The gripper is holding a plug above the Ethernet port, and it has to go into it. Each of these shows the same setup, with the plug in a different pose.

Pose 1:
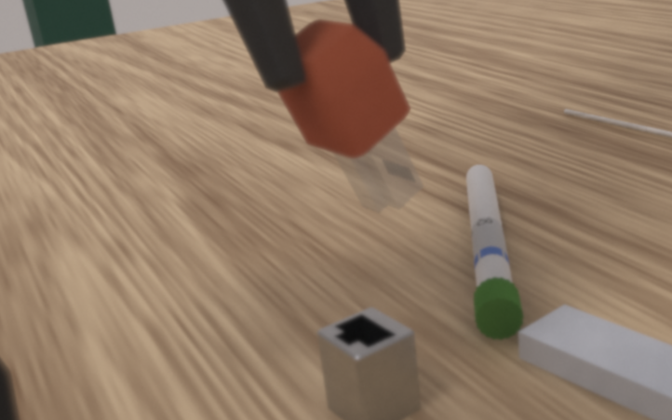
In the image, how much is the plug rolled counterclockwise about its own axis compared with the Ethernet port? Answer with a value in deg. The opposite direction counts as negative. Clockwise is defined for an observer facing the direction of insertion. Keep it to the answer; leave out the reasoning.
3
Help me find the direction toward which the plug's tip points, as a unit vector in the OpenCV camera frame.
[0.37, 0.70, 0.61]

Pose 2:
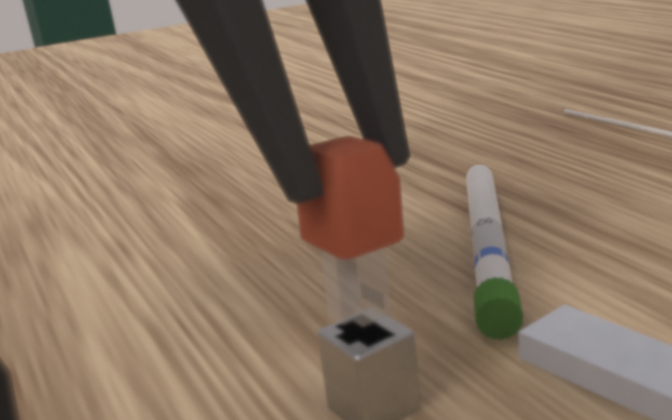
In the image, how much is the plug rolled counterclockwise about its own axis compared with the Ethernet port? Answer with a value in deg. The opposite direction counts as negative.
0
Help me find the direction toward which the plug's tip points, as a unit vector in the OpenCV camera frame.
[0.07, 0.92, 0.38]

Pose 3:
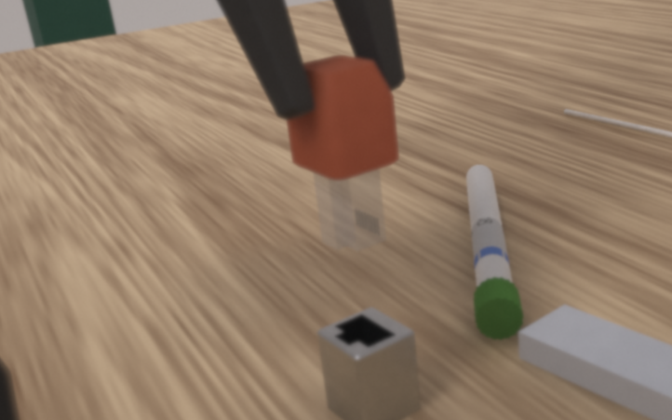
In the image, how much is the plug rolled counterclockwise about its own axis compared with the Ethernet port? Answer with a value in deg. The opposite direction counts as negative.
0
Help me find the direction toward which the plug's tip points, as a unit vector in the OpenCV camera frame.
[0.08, 0.91, 0.41]
